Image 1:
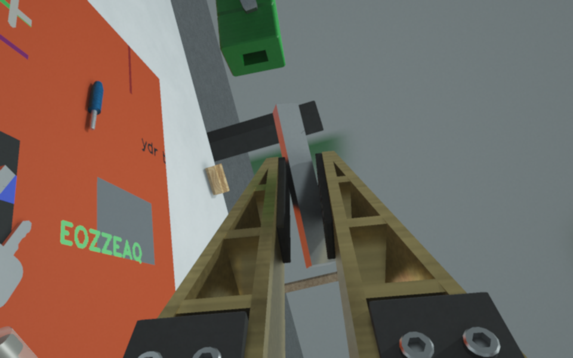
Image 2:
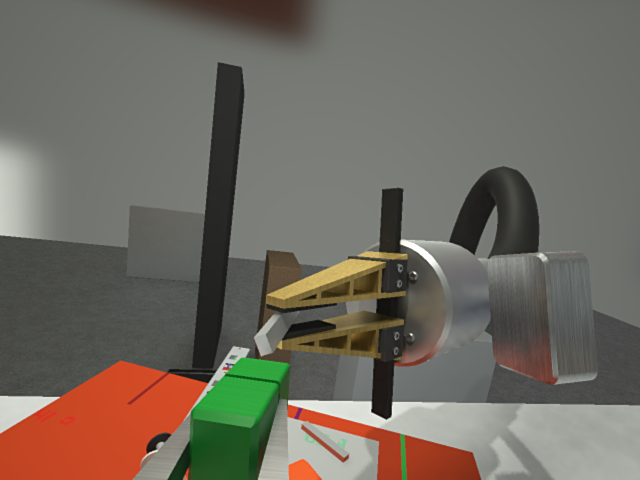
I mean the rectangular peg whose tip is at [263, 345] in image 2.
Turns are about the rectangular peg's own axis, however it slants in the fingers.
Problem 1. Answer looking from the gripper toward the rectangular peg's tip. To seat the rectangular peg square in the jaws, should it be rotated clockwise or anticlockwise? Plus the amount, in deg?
21 deg anticlockwise

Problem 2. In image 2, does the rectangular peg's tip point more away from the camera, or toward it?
toward
